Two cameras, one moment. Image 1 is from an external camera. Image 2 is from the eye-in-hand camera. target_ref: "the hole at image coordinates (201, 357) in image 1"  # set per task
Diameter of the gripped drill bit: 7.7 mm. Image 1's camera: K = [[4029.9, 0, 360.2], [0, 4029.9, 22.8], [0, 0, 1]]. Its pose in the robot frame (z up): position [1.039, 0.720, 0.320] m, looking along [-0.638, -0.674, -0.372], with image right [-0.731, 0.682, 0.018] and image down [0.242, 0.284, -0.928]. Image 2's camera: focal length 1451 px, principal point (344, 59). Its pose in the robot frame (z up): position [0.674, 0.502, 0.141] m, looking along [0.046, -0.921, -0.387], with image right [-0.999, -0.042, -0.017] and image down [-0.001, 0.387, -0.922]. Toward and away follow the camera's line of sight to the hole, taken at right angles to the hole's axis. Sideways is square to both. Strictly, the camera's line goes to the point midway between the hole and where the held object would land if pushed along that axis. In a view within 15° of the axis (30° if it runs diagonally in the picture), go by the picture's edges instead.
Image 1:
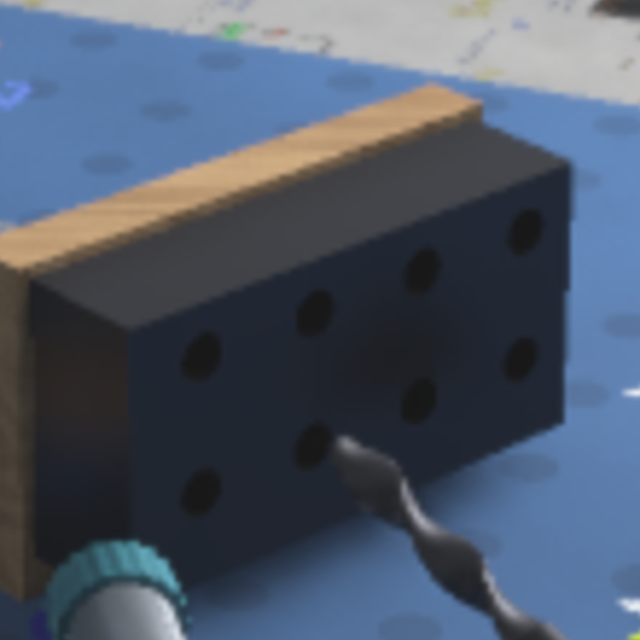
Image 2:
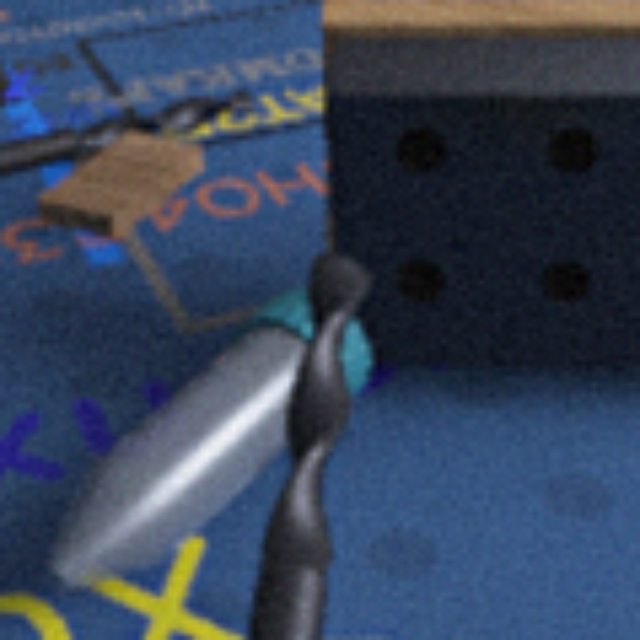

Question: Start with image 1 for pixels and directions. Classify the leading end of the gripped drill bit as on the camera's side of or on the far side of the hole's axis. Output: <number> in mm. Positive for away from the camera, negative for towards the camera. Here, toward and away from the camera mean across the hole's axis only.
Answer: -11.5

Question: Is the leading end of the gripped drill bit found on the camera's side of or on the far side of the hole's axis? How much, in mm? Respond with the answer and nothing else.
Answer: 11.5 mm to the camera's side

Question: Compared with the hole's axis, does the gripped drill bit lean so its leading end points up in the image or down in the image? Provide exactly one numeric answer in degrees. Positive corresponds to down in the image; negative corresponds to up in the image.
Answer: -15.2

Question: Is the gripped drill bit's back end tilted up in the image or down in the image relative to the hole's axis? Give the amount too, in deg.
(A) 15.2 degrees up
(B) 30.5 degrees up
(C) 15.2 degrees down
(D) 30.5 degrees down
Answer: C
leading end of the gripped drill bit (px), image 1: (344, 450)
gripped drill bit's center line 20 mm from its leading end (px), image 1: (427, 535)
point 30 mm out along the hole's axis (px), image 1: (333, 426)
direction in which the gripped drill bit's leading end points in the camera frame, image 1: [-0.59, -0.54, 0.59]
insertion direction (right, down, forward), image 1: [-0.68, -0.28, 0.67]
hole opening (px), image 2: (421, 150)
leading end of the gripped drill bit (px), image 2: (340, 267)
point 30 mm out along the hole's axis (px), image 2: (422, 248)
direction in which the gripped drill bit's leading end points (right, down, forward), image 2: [0.11, -0.62, 0.77]
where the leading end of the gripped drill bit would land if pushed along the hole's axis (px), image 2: (353, 120)
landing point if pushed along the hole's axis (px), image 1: (149, 348)
